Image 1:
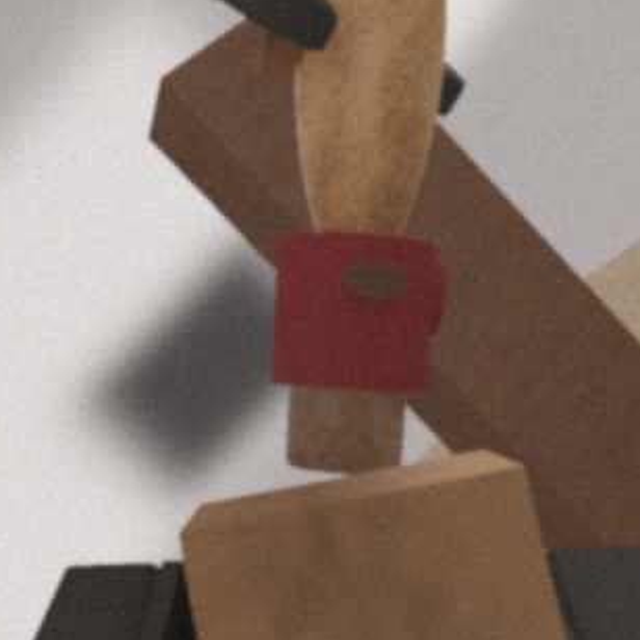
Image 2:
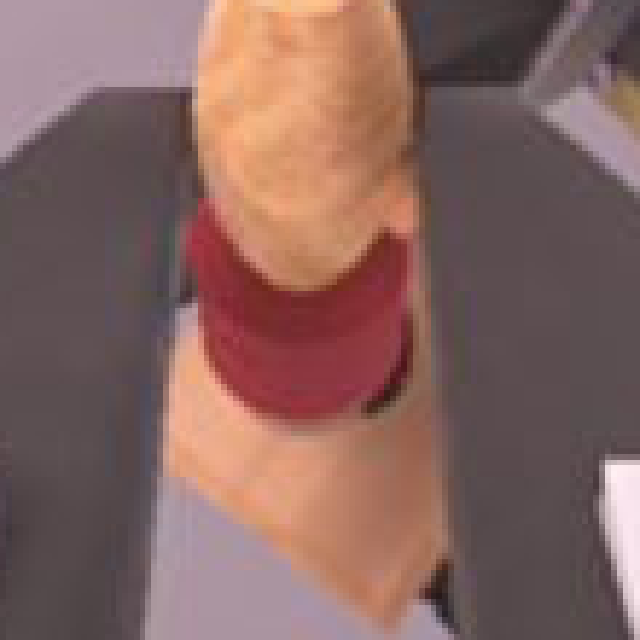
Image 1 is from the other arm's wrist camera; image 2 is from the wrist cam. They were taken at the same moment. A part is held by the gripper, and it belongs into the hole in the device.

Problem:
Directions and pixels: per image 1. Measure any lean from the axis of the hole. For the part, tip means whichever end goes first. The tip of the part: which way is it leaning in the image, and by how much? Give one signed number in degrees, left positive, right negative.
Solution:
15.8°
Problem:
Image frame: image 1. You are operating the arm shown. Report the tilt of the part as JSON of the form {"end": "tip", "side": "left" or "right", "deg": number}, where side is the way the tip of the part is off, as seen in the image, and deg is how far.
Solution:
{"end": "tip", "side": "left", "deg": 15.8}
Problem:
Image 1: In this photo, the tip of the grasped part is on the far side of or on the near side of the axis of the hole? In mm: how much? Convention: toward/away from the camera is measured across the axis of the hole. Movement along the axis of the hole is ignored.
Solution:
far side, 4 mm
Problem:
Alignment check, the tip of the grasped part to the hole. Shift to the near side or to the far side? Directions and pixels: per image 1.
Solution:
near side
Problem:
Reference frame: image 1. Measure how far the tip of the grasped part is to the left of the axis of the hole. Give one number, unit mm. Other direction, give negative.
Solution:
0
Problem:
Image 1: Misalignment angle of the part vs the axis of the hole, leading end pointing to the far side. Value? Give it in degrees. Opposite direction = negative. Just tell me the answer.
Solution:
14.3
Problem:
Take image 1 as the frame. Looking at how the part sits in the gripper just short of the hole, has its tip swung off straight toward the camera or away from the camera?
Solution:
Its tip has swung 14.3° away from the camera.
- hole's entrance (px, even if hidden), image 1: (343, 494)
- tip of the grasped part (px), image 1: (342, 467)
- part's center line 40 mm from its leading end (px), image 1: (371, 36)
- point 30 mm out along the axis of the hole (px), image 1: (279, 199)
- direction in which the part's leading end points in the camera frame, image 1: [-0.06, 0.99, 0.16]
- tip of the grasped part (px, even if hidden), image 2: (302, 366)
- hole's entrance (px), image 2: (340, 342)
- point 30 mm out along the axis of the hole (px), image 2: (346, 320)
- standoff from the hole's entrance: 3 mm
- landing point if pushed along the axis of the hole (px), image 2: (302, 368)
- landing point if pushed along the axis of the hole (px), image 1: (348, 496)
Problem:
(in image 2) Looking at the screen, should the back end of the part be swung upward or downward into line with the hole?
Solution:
downward
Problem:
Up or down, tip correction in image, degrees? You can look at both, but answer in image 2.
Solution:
Up 21.2°
